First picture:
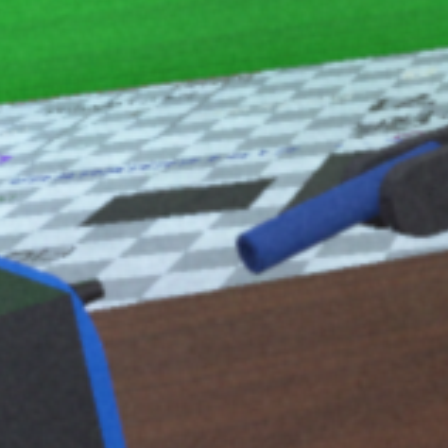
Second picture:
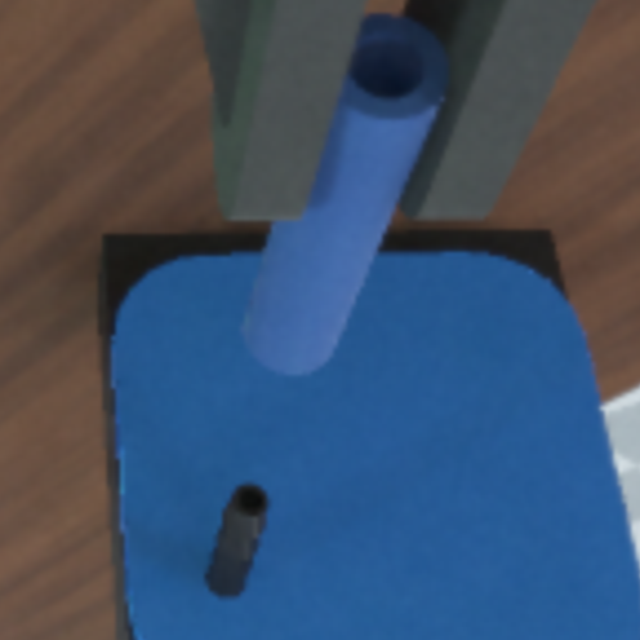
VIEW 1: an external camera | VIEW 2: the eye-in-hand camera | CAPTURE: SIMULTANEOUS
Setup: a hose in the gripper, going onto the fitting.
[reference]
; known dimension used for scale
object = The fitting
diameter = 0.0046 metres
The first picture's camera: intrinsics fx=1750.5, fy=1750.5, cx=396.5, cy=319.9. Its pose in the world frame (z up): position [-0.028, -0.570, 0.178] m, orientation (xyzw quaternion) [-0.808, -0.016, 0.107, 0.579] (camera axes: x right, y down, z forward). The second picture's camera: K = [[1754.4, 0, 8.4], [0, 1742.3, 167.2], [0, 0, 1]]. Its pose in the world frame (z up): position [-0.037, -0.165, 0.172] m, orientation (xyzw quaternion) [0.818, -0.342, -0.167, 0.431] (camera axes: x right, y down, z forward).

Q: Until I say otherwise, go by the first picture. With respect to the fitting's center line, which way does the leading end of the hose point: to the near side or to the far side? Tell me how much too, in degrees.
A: 1 deg to the far side
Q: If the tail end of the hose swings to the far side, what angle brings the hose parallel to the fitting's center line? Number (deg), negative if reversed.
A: 1
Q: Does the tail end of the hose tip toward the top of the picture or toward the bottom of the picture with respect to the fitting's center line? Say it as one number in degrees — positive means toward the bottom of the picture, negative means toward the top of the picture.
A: -7
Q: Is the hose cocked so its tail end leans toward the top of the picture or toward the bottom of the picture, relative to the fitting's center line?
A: up
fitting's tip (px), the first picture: (99,288)
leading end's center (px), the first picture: (248,254)
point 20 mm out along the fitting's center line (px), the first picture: (201,255)
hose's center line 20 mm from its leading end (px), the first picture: (335,211)
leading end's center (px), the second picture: (289,332)
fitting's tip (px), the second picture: (250,499)
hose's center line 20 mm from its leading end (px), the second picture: (325,233)
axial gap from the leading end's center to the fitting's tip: 29 mm
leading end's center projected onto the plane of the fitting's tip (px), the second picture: (247,475)
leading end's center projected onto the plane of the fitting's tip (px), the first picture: (102,303)
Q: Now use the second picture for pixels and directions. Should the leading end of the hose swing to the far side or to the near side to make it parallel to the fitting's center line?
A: near side
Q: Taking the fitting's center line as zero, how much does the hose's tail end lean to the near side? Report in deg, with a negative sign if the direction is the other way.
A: 7
